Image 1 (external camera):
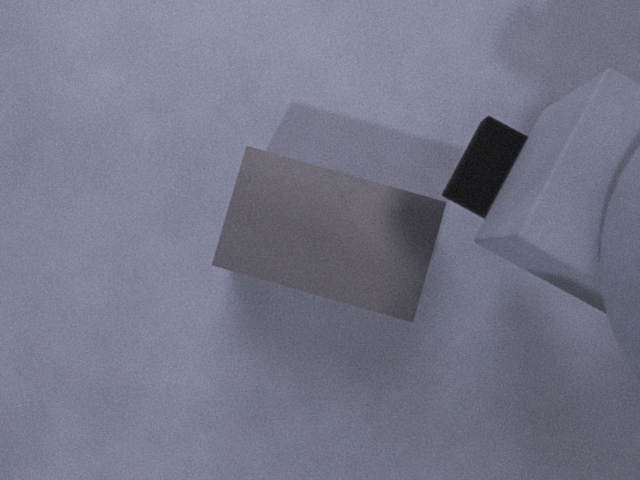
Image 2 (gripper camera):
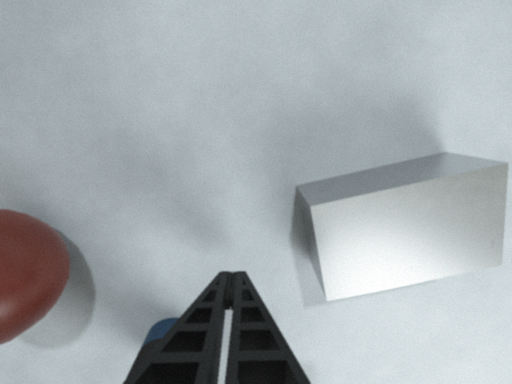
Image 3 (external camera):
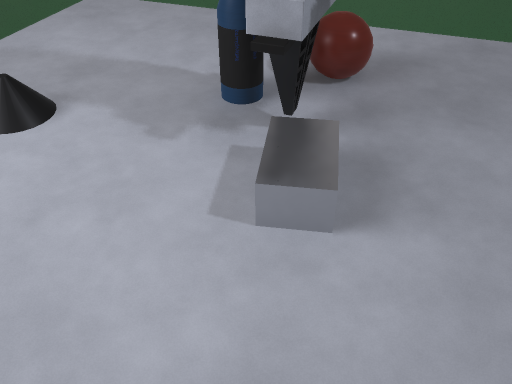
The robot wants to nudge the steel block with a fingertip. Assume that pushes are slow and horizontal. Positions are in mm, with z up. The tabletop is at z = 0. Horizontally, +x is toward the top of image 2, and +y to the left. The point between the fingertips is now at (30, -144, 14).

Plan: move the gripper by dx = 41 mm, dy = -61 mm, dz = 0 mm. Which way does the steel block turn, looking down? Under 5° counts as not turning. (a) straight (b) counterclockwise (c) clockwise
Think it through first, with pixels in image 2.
The push goes from (232, 276) to (355, 203).
In image 2, it goes mostly right.
The center of mass is at (389, 221).
The push's line passes above the center of mass.
Pushing right, above the center of mass, turns it clockwise.
Answer: c
